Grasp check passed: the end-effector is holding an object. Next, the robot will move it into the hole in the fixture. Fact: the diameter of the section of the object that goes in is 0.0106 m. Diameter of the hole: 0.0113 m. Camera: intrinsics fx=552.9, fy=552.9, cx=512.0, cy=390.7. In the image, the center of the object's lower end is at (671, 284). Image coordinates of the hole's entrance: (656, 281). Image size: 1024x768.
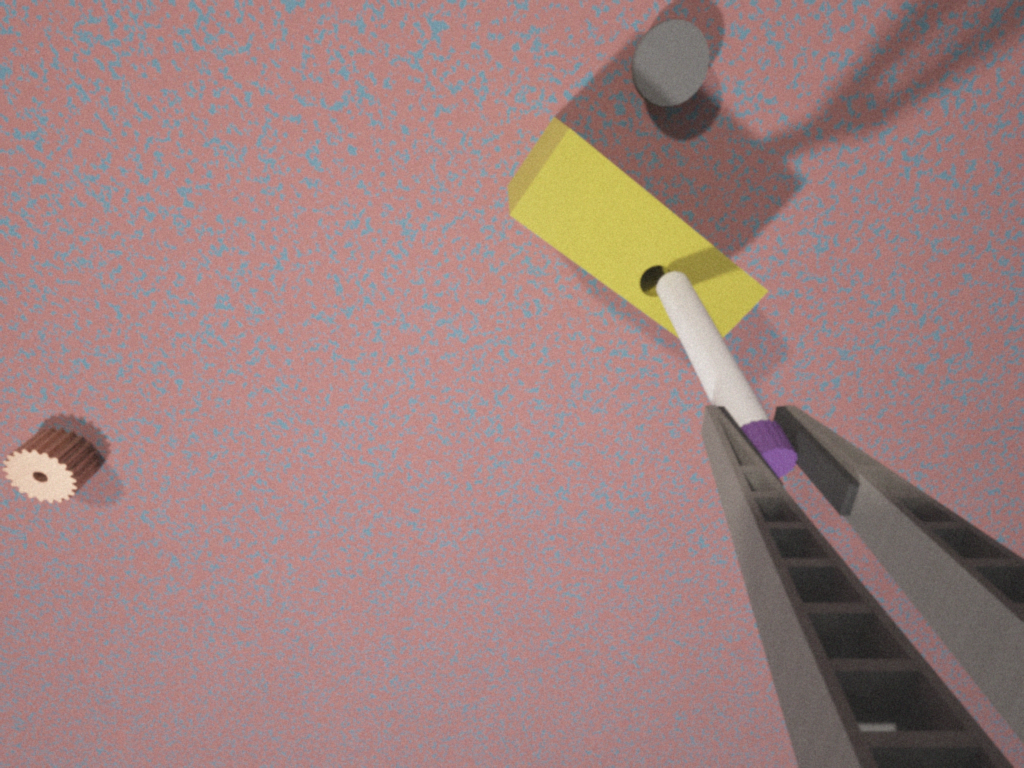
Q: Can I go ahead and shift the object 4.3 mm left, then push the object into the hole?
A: Not yet. Swing the object's tail end 4 degrees left and 14 degrees up in the image, pivoting on its tip. Then make that move, and guide it straight in.
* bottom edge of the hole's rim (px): (654, 297)
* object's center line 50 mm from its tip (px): (726, 386)
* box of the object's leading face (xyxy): [657, 271, 685, 296]
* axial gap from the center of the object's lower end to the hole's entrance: 3.4 mm
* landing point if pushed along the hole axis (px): (668, 280)
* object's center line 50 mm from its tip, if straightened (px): (724, 348)
